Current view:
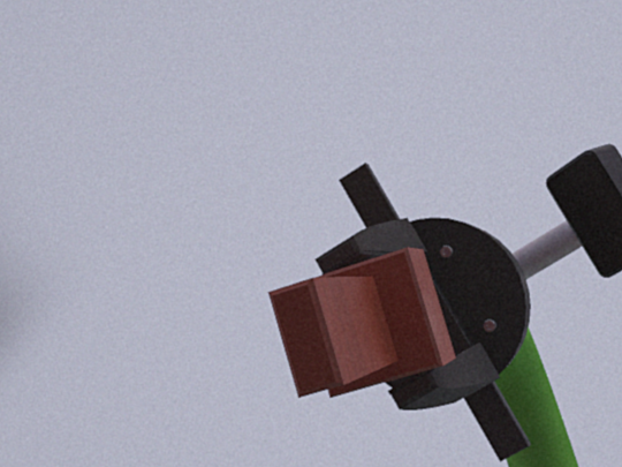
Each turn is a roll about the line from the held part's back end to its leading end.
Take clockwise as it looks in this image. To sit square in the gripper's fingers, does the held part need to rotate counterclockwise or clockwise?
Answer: counterclockwise
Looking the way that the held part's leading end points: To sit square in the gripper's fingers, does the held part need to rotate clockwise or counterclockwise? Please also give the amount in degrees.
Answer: clockwise, 13 degrees
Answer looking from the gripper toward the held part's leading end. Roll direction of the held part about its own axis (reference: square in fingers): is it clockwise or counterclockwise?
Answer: counterclockwise
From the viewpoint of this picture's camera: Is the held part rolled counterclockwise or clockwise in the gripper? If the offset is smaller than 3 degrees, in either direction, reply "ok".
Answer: clockwise
